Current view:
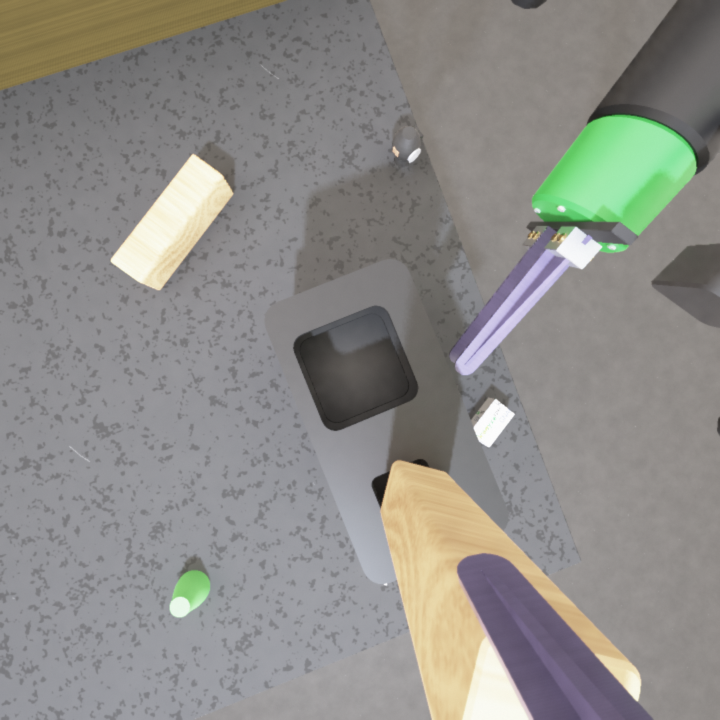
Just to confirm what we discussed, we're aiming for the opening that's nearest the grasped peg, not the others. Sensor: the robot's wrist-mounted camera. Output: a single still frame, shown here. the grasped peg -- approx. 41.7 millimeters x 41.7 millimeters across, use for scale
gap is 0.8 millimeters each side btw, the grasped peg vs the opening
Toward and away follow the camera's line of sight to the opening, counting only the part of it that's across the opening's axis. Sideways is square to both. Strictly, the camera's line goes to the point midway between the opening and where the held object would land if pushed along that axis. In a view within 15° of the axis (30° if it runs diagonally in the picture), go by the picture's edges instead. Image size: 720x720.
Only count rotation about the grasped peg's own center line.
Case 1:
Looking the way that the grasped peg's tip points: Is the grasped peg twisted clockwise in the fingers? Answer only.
yes
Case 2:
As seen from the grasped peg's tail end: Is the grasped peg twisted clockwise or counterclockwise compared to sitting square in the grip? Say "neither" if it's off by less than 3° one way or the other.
clockwise
